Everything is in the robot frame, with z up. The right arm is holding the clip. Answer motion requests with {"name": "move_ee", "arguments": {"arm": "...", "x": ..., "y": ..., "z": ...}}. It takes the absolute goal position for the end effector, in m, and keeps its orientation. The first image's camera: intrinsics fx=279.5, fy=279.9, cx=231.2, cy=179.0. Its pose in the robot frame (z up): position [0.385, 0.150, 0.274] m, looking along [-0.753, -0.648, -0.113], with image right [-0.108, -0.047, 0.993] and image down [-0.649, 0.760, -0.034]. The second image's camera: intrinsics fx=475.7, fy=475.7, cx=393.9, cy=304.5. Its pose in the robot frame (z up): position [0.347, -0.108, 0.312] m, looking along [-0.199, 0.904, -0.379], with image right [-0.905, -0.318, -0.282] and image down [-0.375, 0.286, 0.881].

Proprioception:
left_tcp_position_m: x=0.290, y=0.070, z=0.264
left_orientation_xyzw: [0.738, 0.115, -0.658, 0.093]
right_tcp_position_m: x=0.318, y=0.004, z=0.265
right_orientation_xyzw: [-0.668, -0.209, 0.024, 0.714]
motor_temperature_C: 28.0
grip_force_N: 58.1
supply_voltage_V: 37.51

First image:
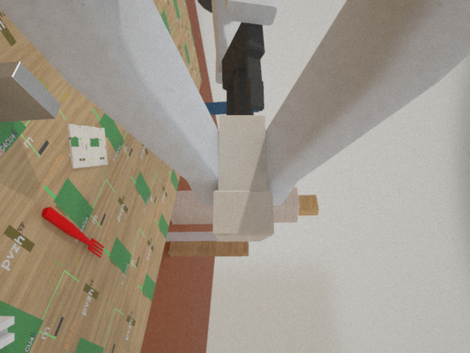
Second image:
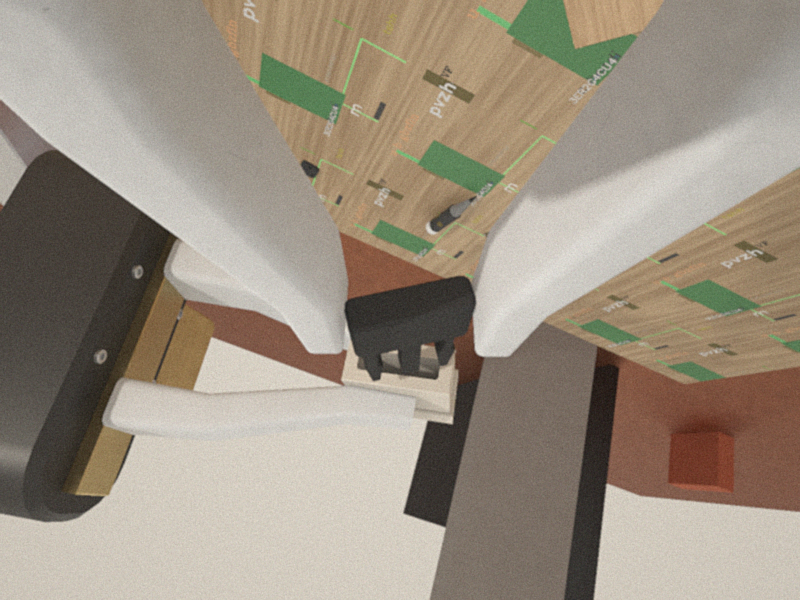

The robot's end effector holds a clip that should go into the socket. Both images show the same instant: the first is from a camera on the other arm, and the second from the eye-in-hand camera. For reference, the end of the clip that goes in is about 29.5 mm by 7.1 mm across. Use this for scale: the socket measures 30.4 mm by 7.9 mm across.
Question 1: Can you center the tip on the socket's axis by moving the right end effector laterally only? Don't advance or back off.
{"name": "move_ee", "arguments": {"arm": "right", "x": 0.322, "y": 0.006, "z": 0.263}}
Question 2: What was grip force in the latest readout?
58.1 N
